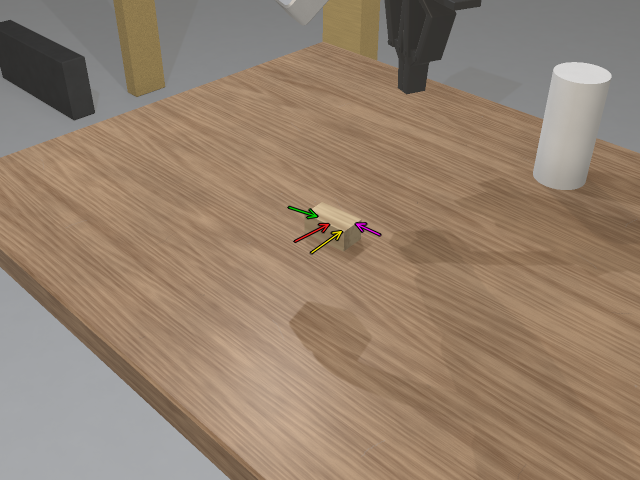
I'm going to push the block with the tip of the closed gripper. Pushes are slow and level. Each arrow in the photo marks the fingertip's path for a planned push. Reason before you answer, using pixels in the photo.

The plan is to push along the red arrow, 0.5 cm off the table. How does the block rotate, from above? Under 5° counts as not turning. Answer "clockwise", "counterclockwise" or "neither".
Center of mass: (332, 226)
Path: (295, 241) to (328, 224)
Looking along the push, its line passes 1.0 cm left of the center of mass.
Pushing on the left turns it clockwise.
Answer: clockwise
